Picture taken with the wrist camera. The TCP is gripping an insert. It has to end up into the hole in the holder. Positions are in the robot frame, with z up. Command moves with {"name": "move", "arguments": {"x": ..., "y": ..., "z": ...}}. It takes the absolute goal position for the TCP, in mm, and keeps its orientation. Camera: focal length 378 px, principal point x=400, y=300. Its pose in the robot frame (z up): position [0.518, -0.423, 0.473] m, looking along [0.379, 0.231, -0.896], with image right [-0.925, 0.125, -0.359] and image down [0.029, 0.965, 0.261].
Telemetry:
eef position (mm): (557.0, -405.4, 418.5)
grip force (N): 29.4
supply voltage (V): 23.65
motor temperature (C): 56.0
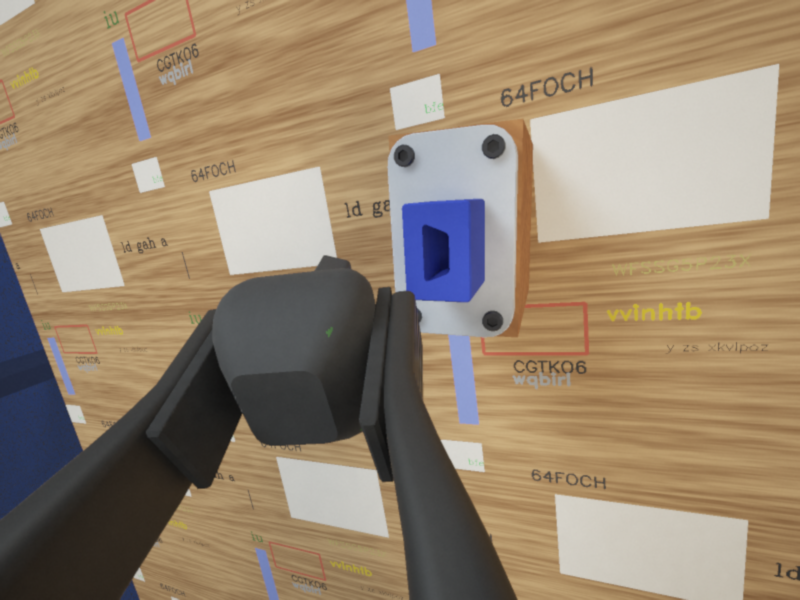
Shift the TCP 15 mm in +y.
{"name": "move", "arguments": {"x": 557.0, "y": -390.4, "z": 418.5}}
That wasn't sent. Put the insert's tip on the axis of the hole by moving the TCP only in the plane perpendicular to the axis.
{"name": "move", "arguments": {"x": 537.5, "y": -408.1, "z": 418.5}}
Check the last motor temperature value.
56.0 C
